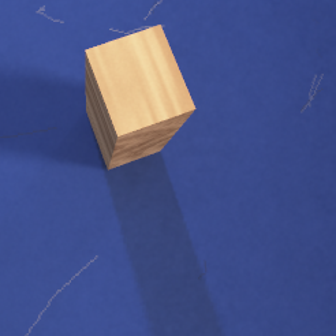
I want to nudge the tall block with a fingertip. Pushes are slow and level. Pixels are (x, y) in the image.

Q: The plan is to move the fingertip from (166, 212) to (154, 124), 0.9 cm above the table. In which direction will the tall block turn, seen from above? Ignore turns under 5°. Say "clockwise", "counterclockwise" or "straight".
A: counterclockwise
